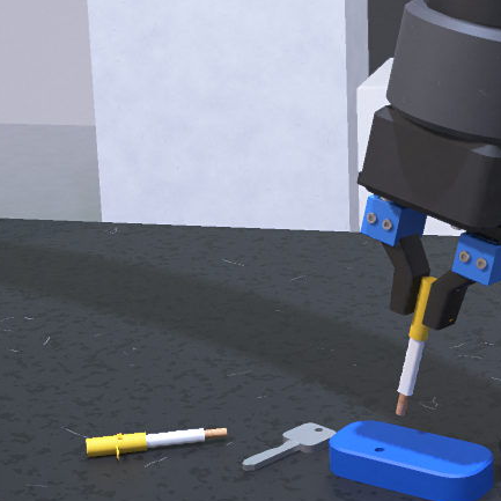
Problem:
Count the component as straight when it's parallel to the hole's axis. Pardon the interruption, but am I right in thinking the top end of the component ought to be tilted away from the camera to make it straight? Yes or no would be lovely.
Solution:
Yes
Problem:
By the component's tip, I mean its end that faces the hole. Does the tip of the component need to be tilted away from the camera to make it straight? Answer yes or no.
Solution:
no
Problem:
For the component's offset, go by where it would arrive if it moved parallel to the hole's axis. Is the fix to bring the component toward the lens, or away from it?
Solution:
Toward the lens, 12.9 mm.
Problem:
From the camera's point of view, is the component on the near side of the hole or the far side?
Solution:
The far side.
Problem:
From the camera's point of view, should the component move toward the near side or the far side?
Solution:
Toward the near side.
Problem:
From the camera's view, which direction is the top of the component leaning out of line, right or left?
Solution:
Right
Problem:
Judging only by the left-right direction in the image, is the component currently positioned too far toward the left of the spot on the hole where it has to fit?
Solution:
No
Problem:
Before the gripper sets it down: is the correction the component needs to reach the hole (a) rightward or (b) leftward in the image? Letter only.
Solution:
b
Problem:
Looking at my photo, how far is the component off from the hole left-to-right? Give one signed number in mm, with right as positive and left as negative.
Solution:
+9.1 mm
